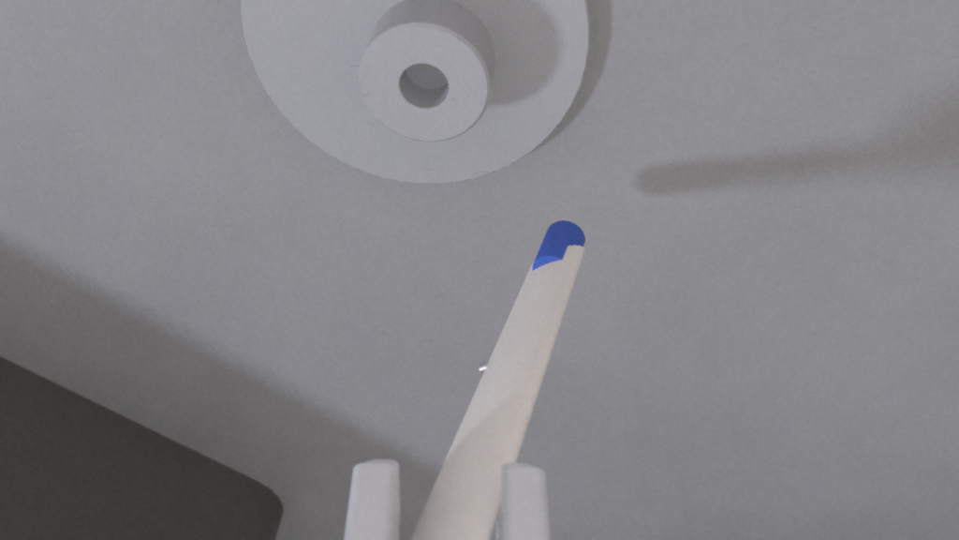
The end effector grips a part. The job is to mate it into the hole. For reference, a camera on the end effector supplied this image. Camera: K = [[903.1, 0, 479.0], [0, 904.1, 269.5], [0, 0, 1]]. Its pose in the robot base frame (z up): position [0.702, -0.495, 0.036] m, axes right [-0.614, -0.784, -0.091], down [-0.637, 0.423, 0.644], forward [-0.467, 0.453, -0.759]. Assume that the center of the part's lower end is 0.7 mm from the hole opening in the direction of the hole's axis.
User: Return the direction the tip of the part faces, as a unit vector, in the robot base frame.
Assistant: [-0.12, -0.18, -0.98]

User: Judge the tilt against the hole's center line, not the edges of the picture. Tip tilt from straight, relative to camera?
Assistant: 2.0° toward the camera.

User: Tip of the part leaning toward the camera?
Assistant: Yes

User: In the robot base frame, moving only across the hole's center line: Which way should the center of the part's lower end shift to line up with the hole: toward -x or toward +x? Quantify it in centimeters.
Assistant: 2.90 cm +x

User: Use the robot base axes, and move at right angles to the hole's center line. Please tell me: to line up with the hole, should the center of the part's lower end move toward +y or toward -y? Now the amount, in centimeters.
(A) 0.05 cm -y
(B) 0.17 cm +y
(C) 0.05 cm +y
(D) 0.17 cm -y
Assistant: B

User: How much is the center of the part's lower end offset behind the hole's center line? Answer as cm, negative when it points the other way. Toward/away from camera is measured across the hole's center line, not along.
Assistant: 1.98

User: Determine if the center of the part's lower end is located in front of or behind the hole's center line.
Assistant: Behind

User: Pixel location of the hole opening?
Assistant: [424, 86]

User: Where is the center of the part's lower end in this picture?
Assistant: [566, 235]

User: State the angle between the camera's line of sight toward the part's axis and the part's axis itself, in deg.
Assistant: 39.9

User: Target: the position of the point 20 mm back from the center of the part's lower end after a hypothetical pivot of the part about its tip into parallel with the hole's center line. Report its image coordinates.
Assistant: [563, 336]

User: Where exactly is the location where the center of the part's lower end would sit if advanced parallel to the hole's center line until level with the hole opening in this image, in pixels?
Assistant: [566, 232]
